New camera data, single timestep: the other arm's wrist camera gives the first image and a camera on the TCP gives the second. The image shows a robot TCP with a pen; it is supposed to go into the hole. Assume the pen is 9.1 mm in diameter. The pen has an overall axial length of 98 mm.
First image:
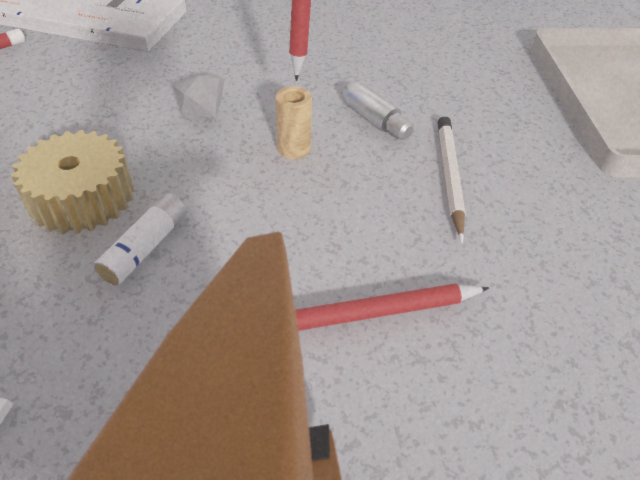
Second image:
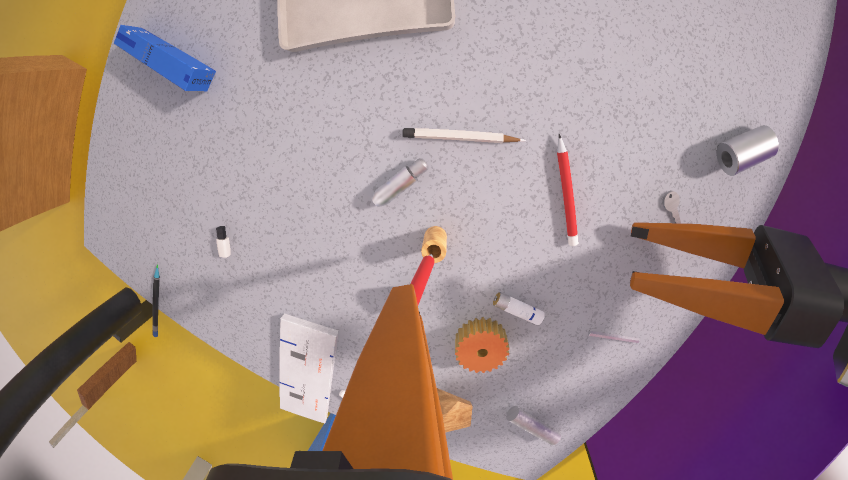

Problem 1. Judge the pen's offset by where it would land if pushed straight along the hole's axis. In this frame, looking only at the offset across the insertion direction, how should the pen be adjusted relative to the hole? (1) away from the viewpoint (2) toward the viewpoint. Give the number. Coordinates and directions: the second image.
1

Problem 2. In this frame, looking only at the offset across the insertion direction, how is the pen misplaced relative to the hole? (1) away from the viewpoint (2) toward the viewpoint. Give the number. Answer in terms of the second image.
2

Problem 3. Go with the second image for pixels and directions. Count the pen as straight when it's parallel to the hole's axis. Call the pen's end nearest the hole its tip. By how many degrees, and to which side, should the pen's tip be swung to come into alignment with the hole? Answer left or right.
5.5 degrees, left

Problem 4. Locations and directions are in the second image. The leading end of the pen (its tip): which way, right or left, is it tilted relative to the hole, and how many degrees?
Right, 5.5°

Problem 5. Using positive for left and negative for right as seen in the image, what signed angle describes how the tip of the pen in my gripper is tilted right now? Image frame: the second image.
-5.5°

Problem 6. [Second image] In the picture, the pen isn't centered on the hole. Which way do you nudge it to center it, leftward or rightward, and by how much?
Rightward, 1.5 mm

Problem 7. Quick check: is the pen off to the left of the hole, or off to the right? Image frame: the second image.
It's off to the left.

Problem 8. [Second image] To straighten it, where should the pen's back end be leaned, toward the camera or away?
It should be leaned away from the camera.
